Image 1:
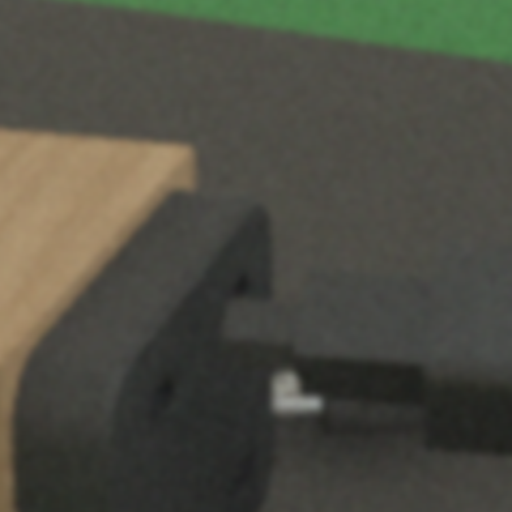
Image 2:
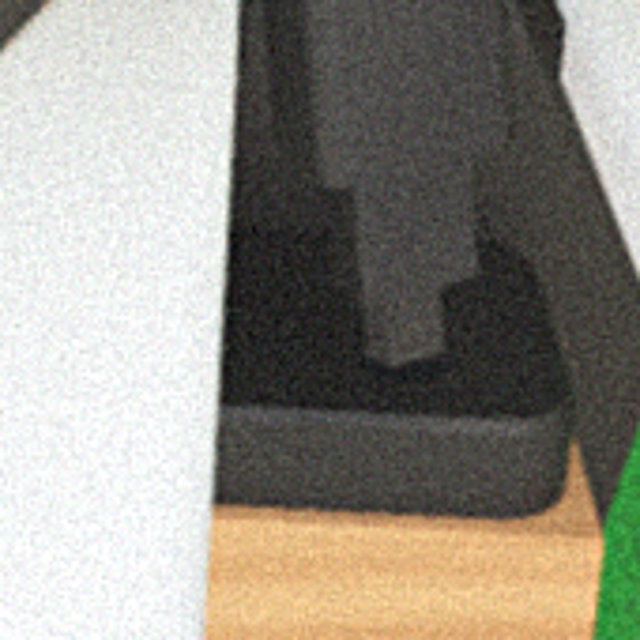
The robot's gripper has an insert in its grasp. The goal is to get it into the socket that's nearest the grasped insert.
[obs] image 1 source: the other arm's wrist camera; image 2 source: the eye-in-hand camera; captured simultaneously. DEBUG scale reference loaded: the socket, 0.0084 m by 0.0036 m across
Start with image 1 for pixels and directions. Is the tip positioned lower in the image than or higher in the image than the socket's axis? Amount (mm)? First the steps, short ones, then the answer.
Tip at (226, 326), socket at (161, 397)
Gap along the axis ≈ 6.6 mm
Pushed straight in, it lands at (160, 319)
Its miss has a component of 77.6 px toward the top of the picture
Scale that way ≈ 10.3 px/mm
Offset = 77.6 / 10.3 = 7.5 mm
So: Higher, 7.5 mm
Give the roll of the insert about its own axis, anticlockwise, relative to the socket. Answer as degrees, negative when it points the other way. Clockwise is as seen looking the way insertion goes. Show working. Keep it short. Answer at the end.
Across its tip, its midline runs from (220, 355) to (231, 298)
Matched to the socket, that would run from (220, 342) to (232, 311)
So it's rolled about 24° anticlockwise
So: 24
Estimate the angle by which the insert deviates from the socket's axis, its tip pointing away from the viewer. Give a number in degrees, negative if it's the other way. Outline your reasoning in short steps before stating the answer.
If it were straight, the insert would be seen about 74° from end-on
It's seen about 82° from end-on
Its back end leans 82 - 74 = 8° away from the viewer, so its tip points toward the viewer
So: -8
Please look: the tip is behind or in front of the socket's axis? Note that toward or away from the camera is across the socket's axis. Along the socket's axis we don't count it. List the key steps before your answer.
Image 1: tip at (226, 326), socket at (161, 397)
Image 2: tip at (411, 353), socket at (405, 370)
Let g be the gap along the axis, d the offset away from image 1's camera, and s the offset downward in image 1
s ≈ -7.5 mm
In image 1 it looks 5.4 mm out along the axis: 0.95 g + 0.3 d = 5.4
In image 2 it looks 0.4 mm across the axis (right is positive): -0.94 d + 0.33 s = 0.4
Solving: g = 6.7 mm, d = -3.1 mm
So: In front
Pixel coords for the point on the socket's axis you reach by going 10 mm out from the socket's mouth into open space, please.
(259, 409)
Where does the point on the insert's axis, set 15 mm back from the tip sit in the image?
(381, 338)
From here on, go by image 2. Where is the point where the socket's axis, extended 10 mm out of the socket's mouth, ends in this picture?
(413, 274)
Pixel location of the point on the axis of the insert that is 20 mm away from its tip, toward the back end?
(394, 141)
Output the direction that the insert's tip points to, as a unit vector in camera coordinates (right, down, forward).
[0.10, 0.97, 0.24]
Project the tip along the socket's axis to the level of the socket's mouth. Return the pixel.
(406, 419)
